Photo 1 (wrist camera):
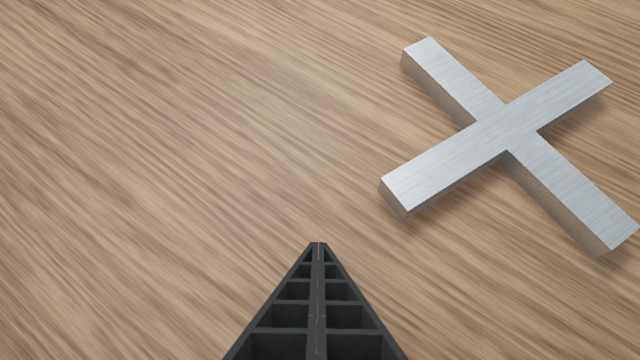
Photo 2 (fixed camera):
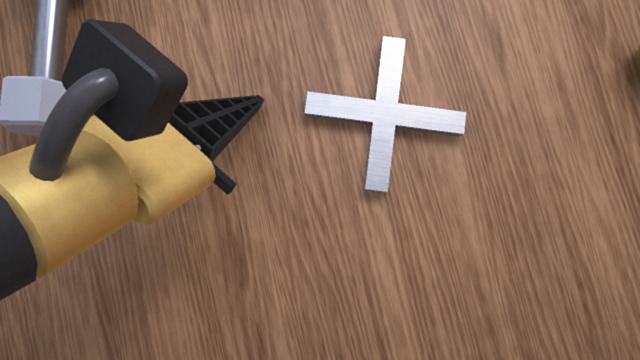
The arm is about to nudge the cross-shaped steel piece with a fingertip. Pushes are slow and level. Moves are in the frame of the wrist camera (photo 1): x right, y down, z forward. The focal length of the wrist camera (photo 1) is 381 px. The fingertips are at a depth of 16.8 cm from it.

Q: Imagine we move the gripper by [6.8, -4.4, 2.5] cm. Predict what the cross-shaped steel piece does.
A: It slides along with almost no turn.
